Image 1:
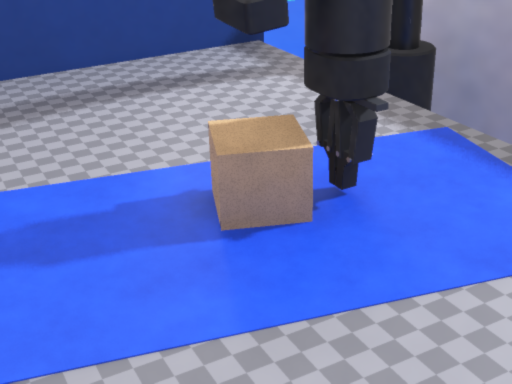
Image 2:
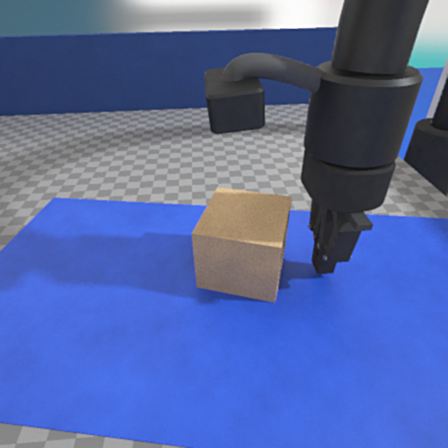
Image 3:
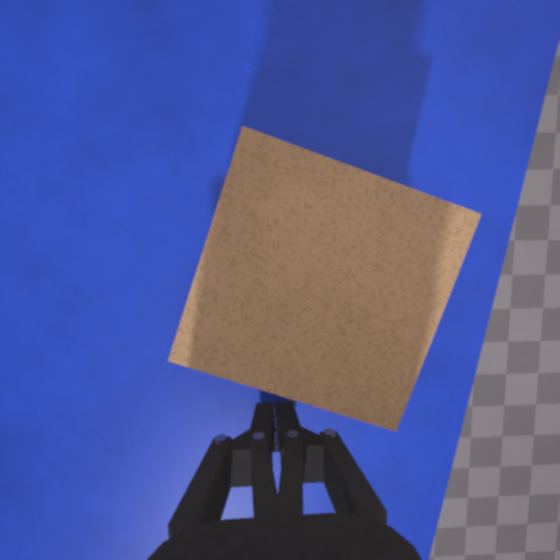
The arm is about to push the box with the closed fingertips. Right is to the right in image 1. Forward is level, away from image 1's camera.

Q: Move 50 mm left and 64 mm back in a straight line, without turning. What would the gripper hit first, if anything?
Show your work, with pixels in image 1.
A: Path of the gripper's tip: (342, 183) to (287, 220)
Height above the table: 7 mm to 7 mm
After 25 mm, a finger hits the box at (298, 122).
Answer: The box
